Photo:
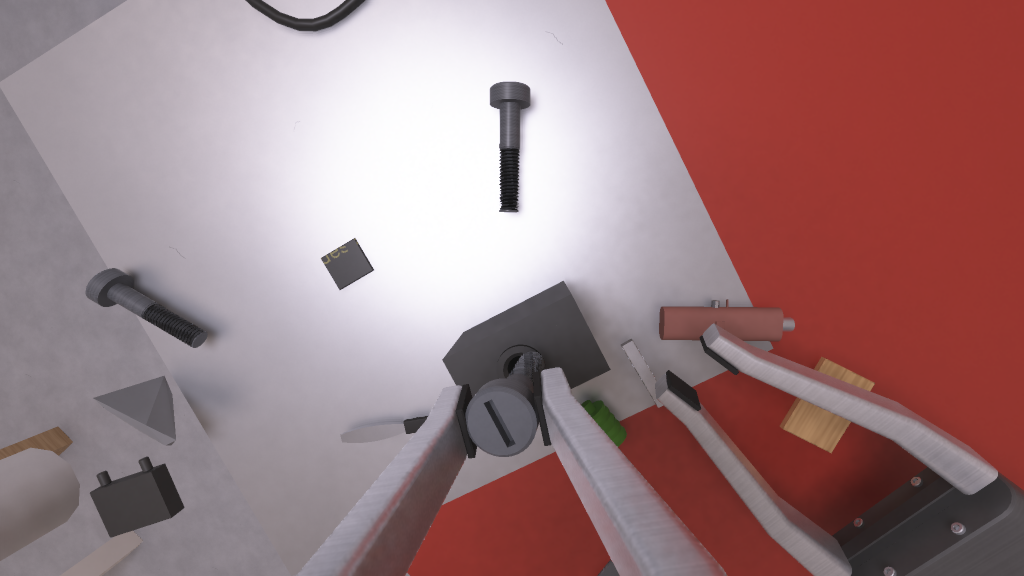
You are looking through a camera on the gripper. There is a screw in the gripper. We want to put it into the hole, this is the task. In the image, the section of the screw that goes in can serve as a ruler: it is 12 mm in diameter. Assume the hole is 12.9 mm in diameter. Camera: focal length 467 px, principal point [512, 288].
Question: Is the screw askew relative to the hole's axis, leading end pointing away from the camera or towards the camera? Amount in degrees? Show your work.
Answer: Leading end at [531, 363]
50 mm back along its center line: [511, 402]
If it were straight, that would be at [530, 402]
The difference has a component of 1.7 px away from the camera
At about 2.79 px/mm, that's 1.7 / 2.79 = 0.6 mm
Its rear end leans asin(0.6 / 50) = 1° that way, so its leading end points towards the camera
=> Towards, 1°
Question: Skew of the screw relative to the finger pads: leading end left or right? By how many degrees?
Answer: Right, 7°
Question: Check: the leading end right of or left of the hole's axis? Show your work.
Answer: Leading end at [531, 363], hole at [521, 370]
Gap along the axis ≈ 8.2 mm
Pushed straight in, it lands at [532, 358]
Its miss has a component of 10.2 px right
Scale that way ≈ 2.13 px/mm
Offset = 10.2 / 2.13 = 4.8 mm
=> Right
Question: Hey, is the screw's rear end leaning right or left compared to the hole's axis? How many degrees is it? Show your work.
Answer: Leading end at [531, 363]
50 mm back along its center line: [511, 402]
If it were straight, that would be at [530, 402]
The difference has a component of 19.4 px left
At about 2.9 px/mm, that's 19.4 / 2.9 = 6.7 mm
Its rear end leans asin(6.7 / 50) = 8° that way, so its leading end points right
=> Left, 8°
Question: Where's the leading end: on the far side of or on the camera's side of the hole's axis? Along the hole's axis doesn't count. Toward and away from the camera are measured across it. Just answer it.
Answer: Camera's side
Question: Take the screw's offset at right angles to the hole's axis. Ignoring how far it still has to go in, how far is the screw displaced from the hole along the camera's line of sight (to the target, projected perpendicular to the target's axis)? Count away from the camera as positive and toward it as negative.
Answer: -5.9 mm
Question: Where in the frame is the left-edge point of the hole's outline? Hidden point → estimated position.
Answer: [507, 369]
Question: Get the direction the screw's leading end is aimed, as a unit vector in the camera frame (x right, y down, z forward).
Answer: [0.19, -0.11, 0.98]
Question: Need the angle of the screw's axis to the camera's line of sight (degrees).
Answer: 18°
